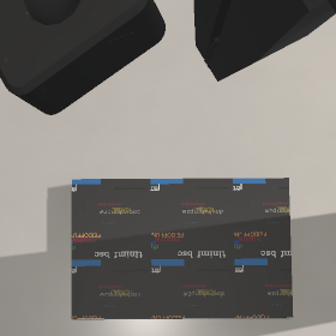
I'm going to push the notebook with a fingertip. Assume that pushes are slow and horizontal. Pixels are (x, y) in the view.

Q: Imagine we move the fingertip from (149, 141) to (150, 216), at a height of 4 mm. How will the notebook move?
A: It slides, and turns counterclockwise by about 15° (seen from above).
